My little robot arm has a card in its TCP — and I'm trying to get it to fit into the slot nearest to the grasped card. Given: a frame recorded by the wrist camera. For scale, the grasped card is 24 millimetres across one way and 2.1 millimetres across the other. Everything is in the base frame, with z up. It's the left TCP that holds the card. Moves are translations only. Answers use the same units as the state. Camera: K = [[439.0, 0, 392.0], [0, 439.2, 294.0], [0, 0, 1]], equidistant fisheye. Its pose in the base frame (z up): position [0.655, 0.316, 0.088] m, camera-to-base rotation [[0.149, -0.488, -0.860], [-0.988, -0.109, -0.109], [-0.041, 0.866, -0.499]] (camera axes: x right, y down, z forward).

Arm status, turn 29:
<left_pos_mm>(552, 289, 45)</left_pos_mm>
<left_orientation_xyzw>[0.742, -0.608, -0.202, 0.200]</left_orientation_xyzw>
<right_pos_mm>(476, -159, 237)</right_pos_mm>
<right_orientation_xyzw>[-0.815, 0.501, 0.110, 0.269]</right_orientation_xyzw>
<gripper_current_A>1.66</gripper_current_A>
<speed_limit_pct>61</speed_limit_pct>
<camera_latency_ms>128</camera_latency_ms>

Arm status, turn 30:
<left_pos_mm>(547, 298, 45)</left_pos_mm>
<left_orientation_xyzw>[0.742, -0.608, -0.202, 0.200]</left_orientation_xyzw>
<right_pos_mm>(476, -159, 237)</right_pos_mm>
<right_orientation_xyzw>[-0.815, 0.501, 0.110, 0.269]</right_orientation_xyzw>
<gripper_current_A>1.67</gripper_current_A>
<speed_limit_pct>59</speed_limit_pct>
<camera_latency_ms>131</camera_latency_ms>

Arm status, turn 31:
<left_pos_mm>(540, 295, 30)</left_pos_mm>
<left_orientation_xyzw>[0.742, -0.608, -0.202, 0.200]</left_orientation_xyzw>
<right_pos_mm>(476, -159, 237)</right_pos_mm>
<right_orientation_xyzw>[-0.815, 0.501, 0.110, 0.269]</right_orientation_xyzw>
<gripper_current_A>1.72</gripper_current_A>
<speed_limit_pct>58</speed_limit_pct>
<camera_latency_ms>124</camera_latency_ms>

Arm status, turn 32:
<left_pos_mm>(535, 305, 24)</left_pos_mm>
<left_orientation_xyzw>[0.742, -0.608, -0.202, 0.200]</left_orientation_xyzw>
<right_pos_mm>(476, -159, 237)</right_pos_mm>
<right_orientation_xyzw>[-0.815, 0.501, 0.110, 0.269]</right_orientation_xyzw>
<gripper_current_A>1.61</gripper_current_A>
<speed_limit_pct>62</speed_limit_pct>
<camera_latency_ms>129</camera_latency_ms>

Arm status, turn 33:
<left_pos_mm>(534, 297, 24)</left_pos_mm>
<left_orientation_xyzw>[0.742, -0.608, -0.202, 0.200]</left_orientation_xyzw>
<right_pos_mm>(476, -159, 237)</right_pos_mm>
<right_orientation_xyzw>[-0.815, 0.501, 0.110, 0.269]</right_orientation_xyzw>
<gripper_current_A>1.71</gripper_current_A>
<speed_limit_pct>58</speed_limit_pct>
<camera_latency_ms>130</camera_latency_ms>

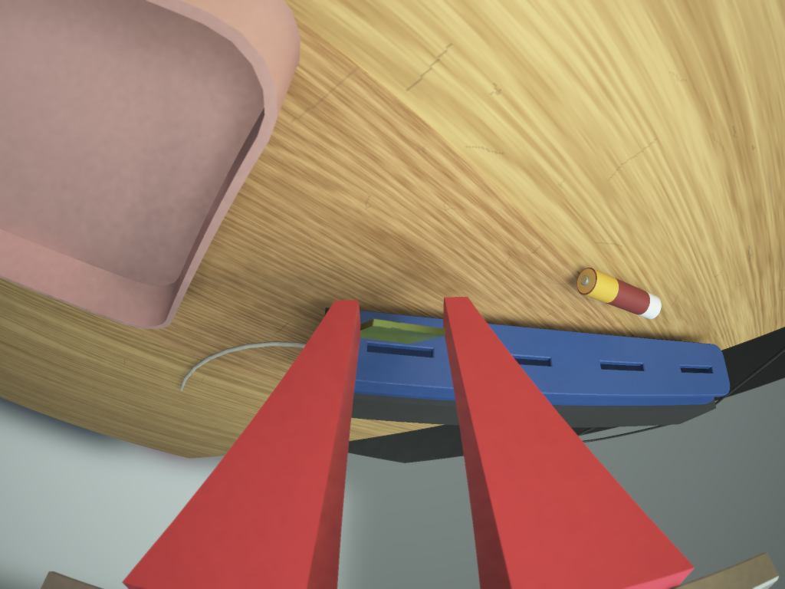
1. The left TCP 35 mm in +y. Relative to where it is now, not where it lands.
(0, 35, 0)
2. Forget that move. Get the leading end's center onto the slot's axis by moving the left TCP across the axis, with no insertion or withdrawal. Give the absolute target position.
(534, 288, 25)
